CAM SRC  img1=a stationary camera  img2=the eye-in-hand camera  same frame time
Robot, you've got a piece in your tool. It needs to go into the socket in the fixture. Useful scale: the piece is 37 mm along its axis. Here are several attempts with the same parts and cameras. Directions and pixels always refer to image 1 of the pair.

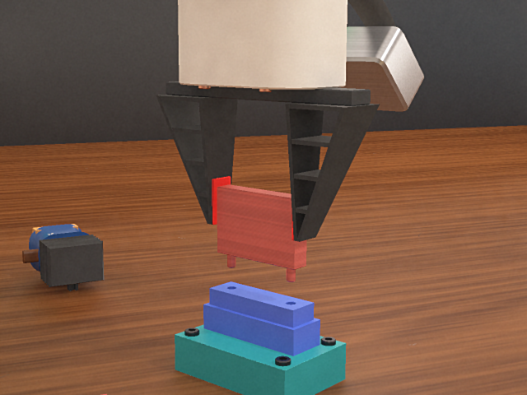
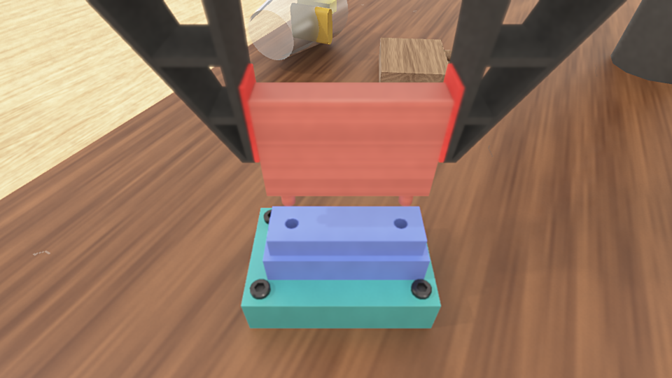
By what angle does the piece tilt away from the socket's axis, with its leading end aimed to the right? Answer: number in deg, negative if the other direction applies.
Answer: 0

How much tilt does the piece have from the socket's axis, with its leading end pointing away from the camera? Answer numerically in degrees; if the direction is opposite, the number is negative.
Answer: 0

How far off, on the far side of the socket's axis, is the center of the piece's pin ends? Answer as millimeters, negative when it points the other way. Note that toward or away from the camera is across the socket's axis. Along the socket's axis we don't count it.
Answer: 0
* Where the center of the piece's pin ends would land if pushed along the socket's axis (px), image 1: [260, 295]

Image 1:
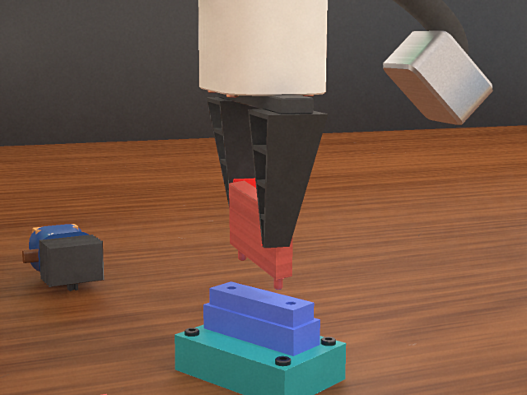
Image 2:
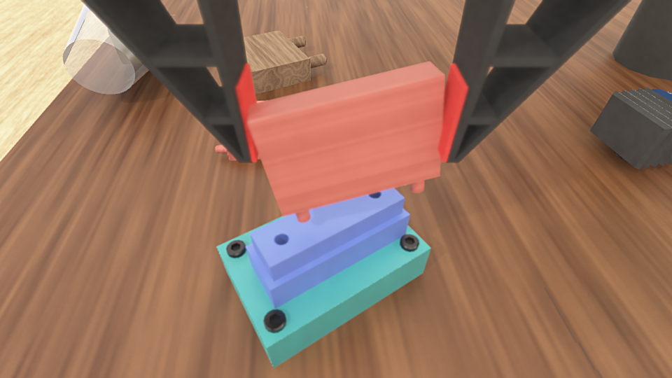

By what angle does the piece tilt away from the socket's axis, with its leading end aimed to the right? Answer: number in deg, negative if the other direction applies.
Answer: 0

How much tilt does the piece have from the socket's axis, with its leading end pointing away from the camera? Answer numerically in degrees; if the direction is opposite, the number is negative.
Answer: 9

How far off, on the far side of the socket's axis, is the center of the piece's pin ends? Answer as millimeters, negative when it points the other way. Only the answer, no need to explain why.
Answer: 9
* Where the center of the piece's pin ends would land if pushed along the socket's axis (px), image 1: [259, 289]

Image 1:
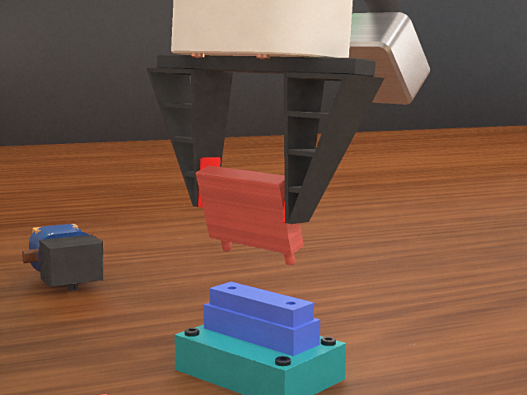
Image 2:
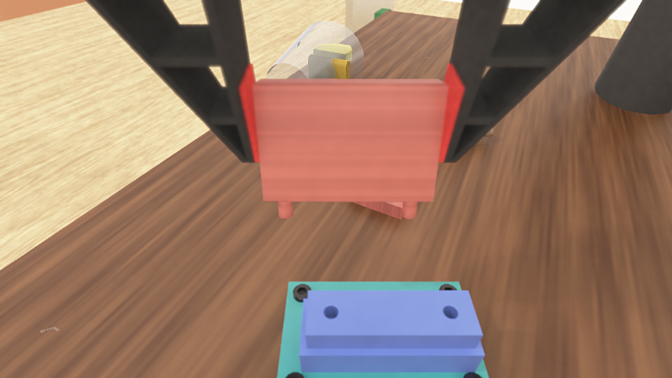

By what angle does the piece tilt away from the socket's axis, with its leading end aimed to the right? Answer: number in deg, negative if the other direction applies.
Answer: 10

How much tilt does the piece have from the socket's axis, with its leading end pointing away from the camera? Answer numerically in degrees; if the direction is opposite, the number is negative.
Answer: 12

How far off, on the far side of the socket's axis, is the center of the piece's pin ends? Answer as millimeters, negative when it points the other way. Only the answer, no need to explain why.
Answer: -20
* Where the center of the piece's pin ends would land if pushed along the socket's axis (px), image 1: [257, 309]

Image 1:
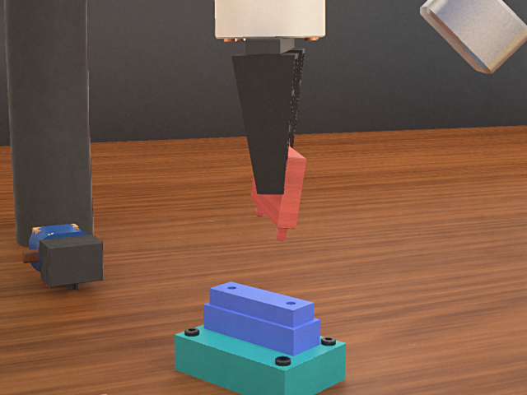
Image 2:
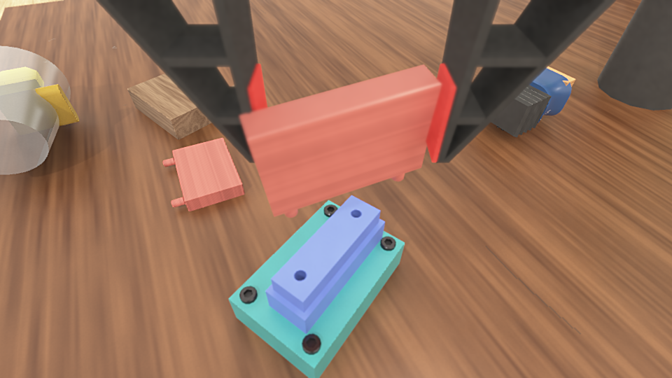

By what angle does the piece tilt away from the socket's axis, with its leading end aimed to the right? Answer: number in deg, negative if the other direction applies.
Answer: -8

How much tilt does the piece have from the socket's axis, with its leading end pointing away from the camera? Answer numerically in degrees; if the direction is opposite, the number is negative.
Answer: 4

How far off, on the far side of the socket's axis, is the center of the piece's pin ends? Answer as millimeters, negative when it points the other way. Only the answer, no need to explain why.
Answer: 4
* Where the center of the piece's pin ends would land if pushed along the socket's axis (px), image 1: [269, 292]

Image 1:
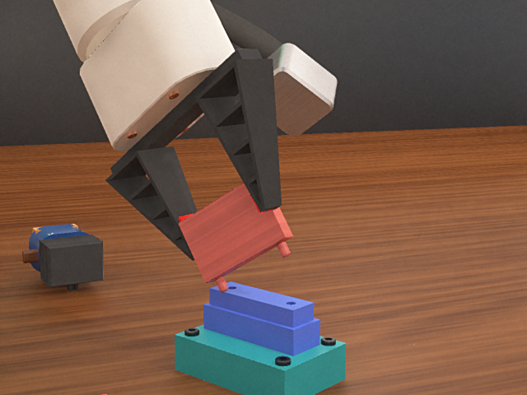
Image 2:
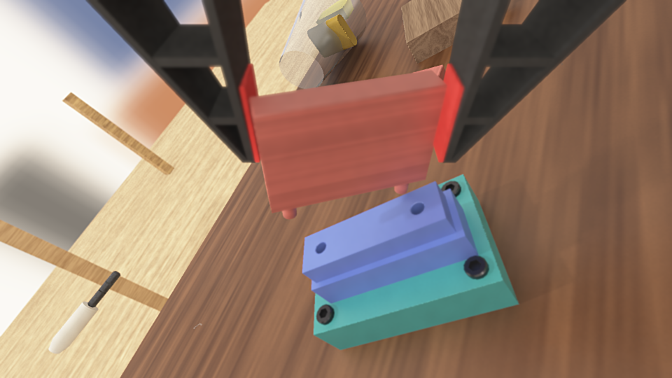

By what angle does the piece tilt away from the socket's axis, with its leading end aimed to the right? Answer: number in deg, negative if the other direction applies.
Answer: 25

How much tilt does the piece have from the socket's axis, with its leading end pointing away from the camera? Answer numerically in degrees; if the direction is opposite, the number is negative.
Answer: -24

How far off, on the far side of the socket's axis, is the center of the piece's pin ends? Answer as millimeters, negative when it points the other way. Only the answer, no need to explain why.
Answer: -3
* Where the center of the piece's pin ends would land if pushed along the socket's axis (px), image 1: [255, 296]
